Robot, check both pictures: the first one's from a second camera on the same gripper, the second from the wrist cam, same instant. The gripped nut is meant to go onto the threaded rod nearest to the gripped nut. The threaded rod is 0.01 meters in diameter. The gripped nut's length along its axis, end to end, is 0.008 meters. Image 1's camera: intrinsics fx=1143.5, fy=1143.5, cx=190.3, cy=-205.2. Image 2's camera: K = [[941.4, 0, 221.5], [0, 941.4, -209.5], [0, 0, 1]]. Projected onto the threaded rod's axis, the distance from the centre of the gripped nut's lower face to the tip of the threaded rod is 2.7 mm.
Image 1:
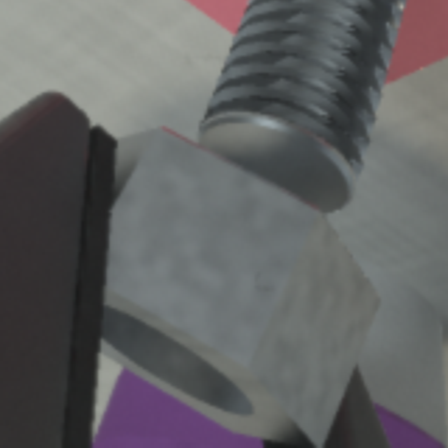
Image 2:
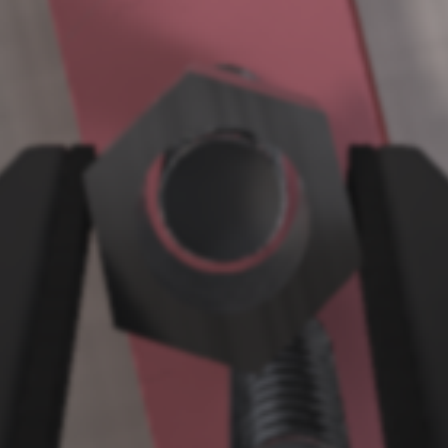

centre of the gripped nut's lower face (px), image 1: (233, 215)
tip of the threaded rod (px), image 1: (272, 170)
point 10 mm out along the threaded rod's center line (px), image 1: (217, 338)
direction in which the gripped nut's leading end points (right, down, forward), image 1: [0.47, -0.69, 0.55]
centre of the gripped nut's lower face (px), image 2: (222, 190)
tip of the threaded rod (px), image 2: (221, 201)
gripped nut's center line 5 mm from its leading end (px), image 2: (222, 205)
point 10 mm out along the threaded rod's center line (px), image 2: (220, 267)
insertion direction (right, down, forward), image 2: [0.01, 0.01, 1.00]
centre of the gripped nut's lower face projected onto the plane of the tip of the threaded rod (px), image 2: (222, 175)
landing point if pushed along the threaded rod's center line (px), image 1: (247, 173)
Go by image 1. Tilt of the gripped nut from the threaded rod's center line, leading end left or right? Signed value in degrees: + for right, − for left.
8
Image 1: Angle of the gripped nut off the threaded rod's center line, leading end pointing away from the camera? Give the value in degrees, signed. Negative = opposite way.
-8
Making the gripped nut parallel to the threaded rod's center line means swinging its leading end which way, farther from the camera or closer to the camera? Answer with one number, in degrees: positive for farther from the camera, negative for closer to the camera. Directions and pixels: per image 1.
8
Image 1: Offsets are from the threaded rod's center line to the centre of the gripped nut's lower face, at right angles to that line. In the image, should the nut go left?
No
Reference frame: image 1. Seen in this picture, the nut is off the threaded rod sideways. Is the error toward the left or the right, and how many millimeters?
Toward the left, 1.3 mm
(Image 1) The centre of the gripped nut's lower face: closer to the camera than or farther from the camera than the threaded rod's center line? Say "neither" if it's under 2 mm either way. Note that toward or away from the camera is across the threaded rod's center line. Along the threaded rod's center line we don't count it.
neither
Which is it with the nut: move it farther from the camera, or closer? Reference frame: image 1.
Move it closer to the camera, 1.4 mm.
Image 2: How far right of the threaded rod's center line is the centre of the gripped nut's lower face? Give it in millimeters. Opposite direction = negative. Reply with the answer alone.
0.0
